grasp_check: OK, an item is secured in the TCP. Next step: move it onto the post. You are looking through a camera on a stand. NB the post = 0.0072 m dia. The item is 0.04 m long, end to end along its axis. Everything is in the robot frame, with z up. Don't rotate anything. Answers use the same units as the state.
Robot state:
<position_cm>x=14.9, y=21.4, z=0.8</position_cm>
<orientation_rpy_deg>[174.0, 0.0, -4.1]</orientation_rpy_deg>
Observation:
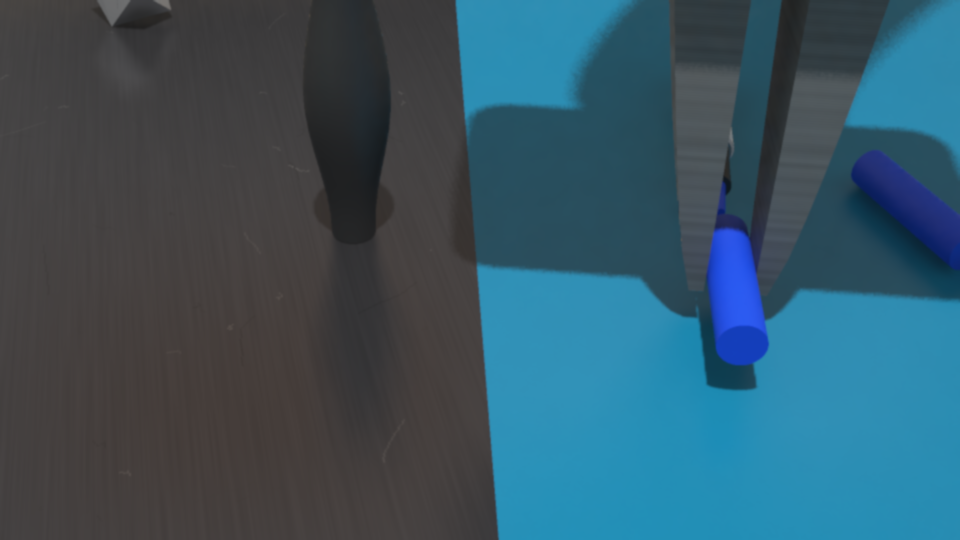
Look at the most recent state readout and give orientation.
[174.0, 0.0, -4.1]
